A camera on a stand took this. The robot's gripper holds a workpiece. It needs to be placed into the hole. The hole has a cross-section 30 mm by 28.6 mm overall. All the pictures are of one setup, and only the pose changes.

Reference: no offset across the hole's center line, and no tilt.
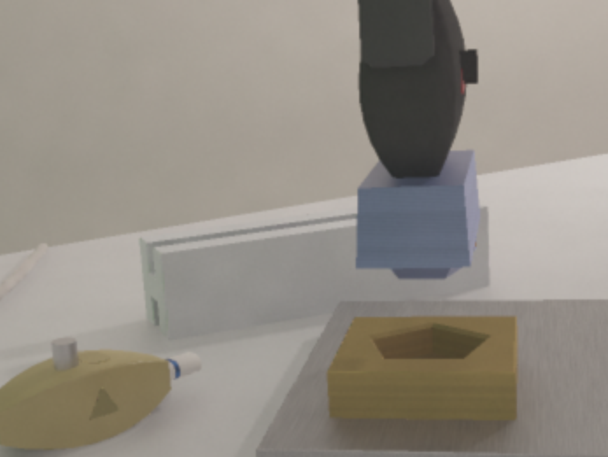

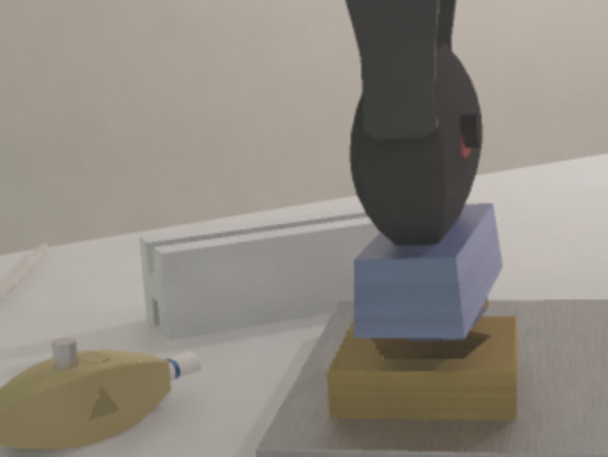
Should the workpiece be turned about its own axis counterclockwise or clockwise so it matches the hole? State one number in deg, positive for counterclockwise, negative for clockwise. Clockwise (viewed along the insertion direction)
+8
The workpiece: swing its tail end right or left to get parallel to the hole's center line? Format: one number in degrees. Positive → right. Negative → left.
+3
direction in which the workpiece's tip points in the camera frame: [0.12, 0.96, 0.25]
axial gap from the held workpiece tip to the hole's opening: 3.3 mm

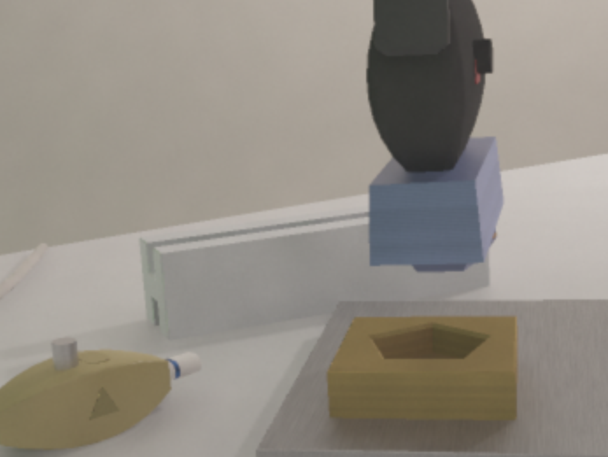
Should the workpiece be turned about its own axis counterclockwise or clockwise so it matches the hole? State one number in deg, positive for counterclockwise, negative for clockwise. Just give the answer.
+3
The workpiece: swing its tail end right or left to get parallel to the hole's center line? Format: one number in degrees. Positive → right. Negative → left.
+2
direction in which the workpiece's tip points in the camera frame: [0.11, 0.96, 0.26]
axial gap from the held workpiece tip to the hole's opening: 20.9 mm

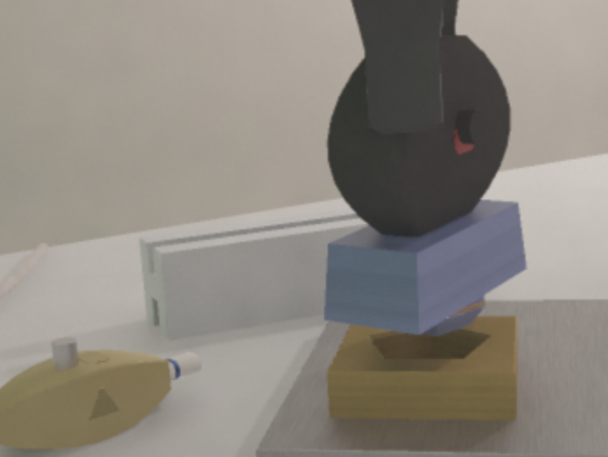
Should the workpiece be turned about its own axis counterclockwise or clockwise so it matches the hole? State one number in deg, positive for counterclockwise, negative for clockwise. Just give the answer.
+25
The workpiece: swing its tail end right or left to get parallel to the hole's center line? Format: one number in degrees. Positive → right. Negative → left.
0
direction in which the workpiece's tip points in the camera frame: [0.07, 0.96, 0.26]
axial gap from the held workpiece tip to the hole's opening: 5.6 mm

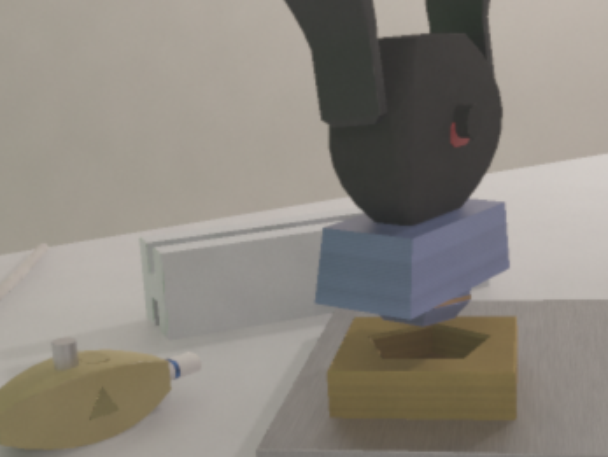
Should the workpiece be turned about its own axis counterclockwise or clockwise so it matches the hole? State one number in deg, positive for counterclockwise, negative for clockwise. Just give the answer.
+22
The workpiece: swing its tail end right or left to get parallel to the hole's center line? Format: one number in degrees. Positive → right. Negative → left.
-3
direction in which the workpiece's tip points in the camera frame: [0.01, 0.97, 0.23]
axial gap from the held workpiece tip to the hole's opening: 6.6 mm

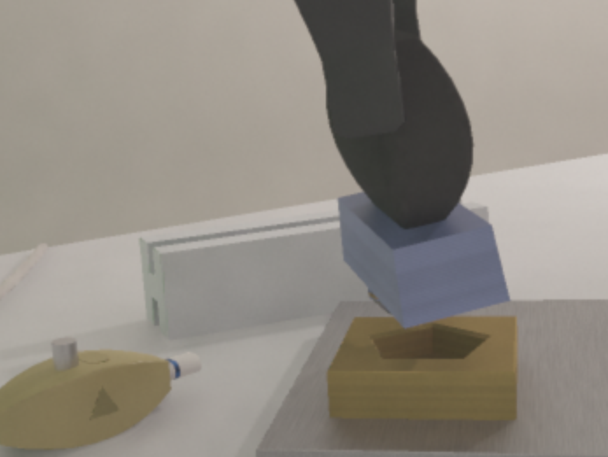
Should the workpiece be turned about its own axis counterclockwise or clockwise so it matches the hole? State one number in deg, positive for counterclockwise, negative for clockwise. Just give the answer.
-22
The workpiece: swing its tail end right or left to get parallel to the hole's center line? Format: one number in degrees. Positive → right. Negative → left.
+7
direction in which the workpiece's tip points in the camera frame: [0.19, 0.93, 0.31]
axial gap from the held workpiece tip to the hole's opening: 8.3 mm

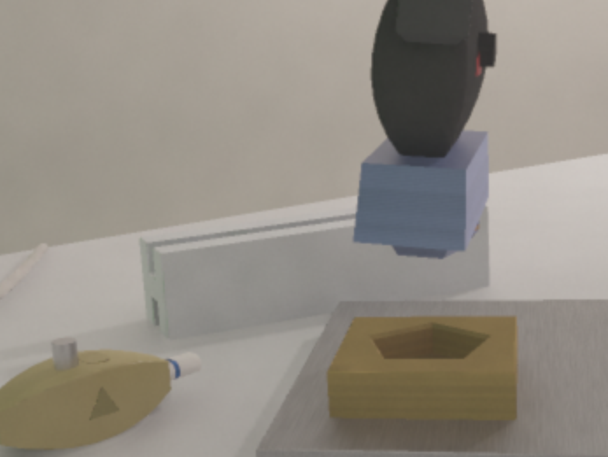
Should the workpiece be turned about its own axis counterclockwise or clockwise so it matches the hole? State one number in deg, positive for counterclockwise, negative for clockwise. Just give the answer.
+3
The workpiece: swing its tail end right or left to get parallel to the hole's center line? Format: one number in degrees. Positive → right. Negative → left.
-5
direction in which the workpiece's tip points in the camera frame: [-0.01, 0.96, 0.27]
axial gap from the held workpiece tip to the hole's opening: 23.7 mm

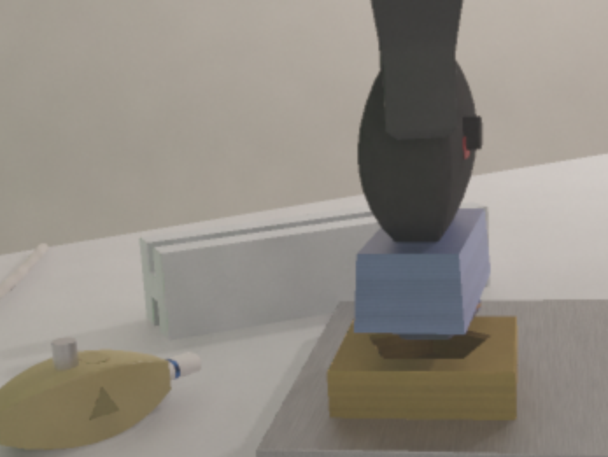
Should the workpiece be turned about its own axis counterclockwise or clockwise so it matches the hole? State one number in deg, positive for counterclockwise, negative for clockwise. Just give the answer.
+4
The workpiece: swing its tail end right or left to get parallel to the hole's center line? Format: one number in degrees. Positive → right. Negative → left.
0
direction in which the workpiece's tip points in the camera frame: [0.07, 0.97, 0.23]
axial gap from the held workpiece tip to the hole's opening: 2.4 mm
